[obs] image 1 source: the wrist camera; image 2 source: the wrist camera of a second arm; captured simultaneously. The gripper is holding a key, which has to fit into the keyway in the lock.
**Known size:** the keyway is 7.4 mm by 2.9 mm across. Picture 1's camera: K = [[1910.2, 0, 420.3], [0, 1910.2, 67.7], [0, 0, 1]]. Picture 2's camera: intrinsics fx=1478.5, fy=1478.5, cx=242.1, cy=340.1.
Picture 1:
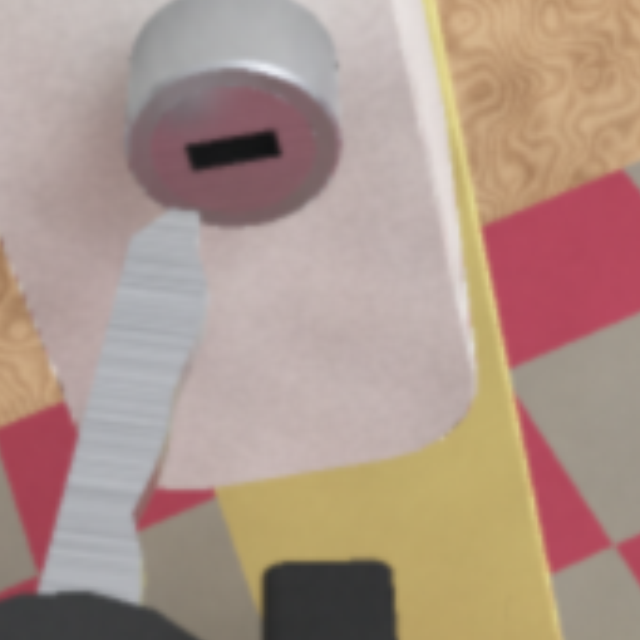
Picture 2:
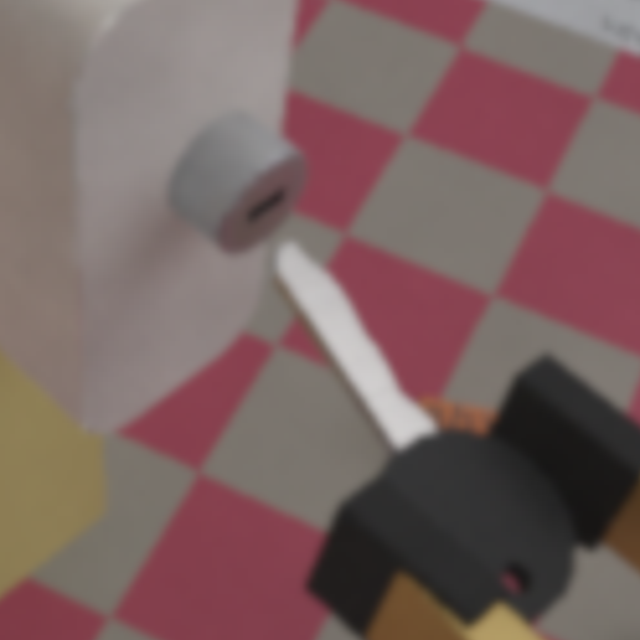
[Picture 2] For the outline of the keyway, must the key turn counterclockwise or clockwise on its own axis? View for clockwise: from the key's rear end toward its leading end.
counterclockwise

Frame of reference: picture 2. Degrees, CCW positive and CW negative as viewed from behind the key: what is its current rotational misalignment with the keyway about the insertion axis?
-12°

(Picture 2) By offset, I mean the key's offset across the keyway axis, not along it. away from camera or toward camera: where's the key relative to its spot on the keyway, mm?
toward camera, 2 mm

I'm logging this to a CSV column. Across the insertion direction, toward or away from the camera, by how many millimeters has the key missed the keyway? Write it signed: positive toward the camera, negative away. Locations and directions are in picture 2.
2

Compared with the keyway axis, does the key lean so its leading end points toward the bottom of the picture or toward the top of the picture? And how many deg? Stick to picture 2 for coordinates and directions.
up, 15°

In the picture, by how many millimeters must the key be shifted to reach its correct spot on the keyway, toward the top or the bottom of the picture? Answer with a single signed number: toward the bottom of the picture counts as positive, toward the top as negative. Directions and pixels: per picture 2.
-3 mm

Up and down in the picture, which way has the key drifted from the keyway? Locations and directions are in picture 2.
Down
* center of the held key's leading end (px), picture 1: (185, 220)
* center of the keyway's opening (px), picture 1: (233, 150)
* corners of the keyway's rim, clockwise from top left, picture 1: (183, 144), (275, 128), (282, 156), (192, 171)
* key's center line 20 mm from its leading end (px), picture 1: (130, 450)
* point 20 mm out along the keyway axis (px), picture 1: (231, 331)
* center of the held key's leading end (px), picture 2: (283, 250)
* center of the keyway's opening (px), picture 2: (265, 205)
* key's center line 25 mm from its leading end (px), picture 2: (385, 400)
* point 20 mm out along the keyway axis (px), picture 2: (373, 291)
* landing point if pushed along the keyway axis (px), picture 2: (246, 220)
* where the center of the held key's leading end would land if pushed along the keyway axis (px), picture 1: (188, 161)
